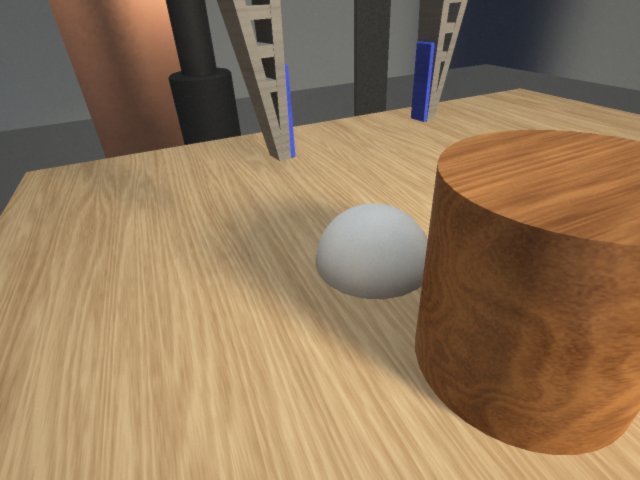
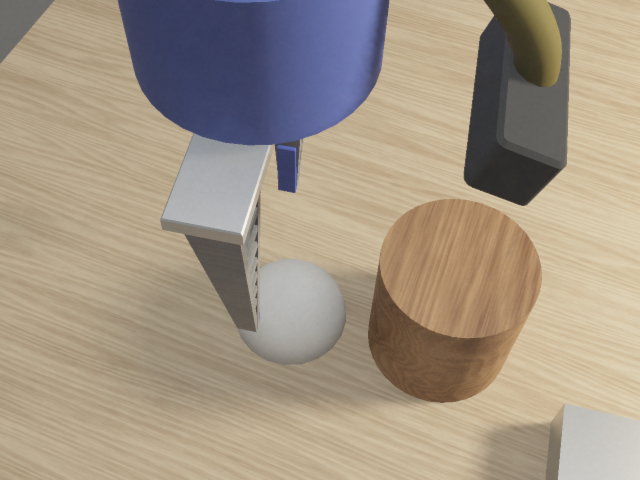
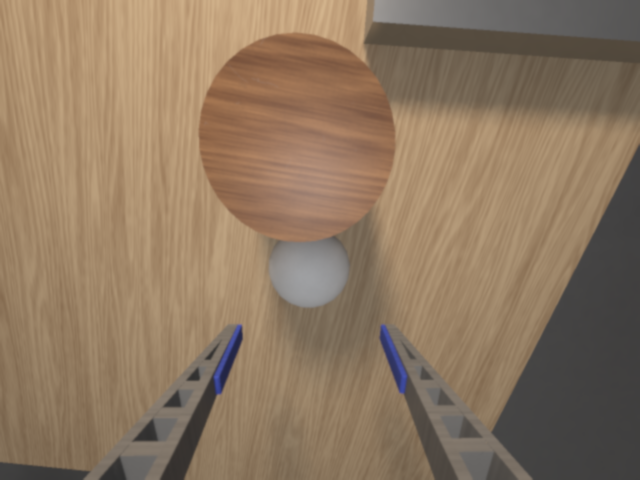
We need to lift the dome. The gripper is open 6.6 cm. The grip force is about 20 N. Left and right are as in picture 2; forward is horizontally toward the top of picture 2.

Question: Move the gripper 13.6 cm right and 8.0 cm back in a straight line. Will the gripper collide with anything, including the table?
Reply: Yes
